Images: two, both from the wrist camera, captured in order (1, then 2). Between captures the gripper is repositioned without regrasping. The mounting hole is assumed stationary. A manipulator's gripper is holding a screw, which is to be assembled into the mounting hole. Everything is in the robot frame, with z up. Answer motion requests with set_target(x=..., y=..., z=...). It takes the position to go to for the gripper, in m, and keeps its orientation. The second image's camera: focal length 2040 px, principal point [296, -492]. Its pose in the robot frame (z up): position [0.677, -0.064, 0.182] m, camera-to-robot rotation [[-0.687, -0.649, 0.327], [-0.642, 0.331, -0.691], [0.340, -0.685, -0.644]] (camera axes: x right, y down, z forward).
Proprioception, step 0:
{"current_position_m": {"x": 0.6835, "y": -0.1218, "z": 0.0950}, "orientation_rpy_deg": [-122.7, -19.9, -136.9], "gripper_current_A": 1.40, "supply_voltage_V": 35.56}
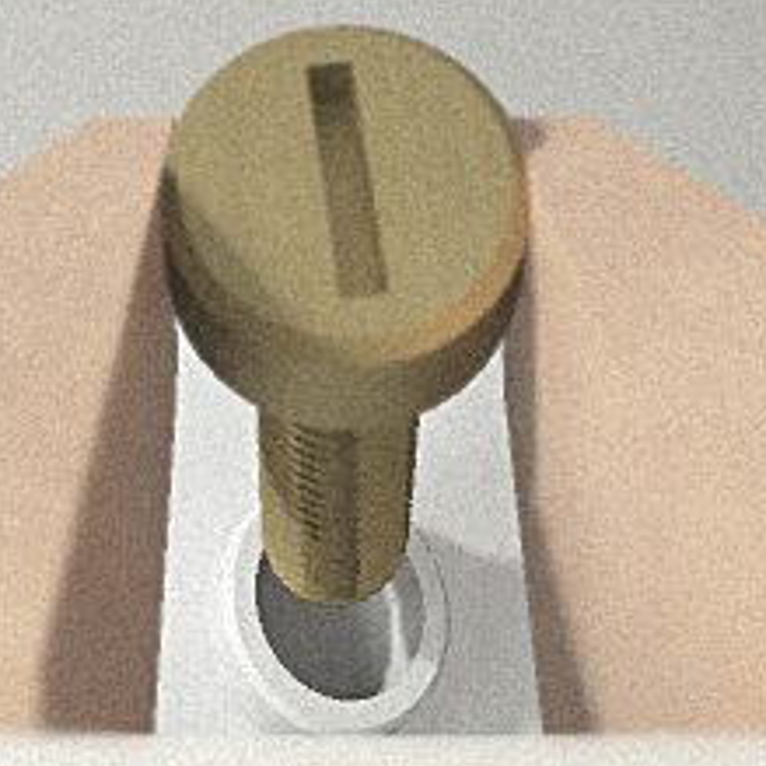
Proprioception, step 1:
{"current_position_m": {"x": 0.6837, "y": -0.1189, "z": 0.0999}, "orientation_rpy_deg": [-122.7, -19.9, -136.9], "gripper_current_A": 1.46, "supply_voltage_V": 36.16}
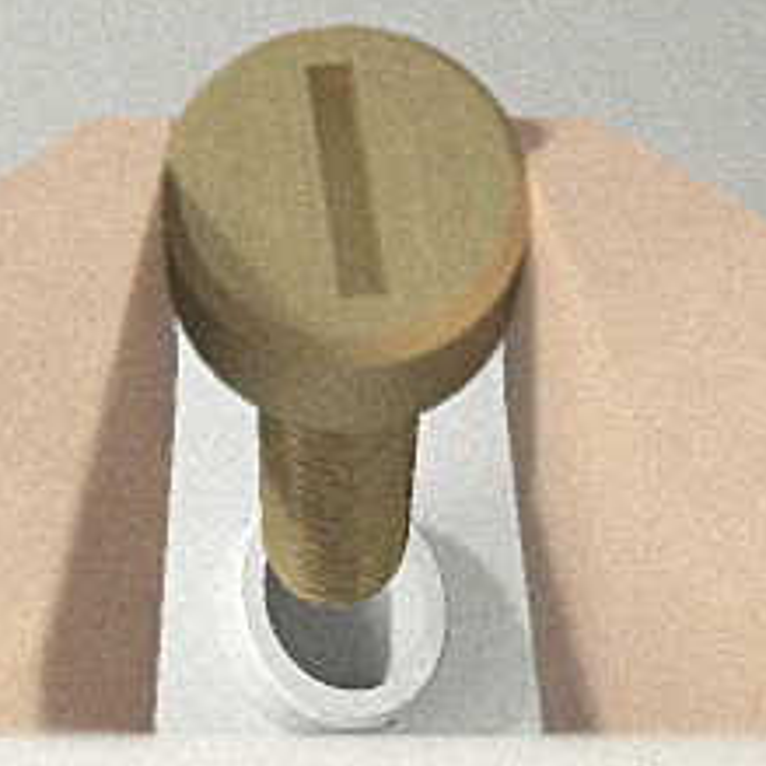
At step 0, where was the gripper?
{"x": 0.6835, "y": -0.1218, "z": 0.0950}
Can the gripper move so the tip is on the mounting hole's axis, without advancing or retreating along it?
set_target(x=0.6810, y=-0.1209, z=0.0999)
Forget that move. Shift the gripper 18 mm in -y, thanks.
set_target(x=0.6837, y=-0.1369, z=0.0999)
